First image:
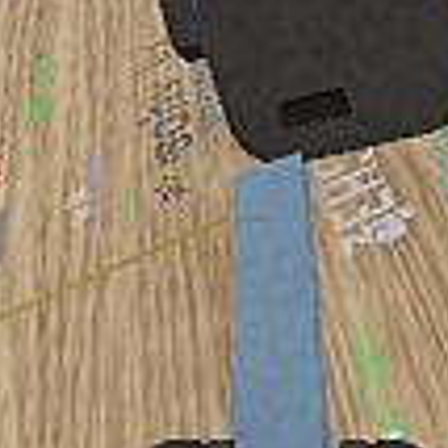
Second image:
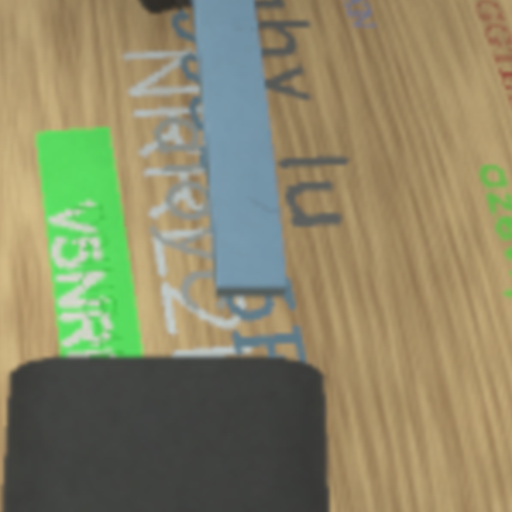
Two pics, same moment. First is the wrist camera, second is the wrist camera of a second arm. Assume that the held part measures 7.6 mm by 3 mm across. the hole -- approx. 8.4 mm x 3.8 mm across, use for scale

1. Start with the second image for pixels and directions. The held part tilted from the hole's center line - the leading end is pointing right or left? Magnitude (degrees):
2° right

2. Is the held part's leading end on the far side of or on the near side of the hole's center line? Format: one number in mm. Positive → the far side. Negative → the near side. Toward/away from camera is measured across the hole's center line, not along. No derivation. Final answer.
-1

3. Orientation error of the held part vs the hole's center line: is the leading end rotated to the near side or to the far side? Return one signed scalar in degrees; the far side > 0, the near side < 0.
0

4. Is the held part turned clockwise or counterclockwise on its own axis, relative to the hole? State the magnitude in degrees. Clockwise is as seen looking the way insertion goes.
4° counterclockwise
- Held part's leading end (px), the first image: (270, 174)
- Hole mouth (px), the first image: (312, 109)
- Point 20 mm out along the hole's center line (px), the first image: (315, 202)
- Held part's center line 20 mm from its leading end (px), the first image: (275, 285)
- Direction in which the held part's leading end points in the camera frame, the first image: [0.08, -0.48, 0.87]
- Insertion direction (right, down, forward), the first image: [0.12, -0.49, 0.87]
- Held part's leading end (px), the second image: (250, 292)
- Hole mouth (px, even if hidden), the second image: (209, 419)
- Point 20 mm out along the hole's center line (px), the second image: (207, 246)
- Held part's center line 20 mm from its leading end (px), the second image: (236, 135)
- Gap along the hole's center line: 14 mm
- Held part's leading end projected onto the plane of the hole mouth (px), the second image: (254, 417)
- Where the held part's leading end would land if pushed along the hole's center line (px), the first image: (272, 111)
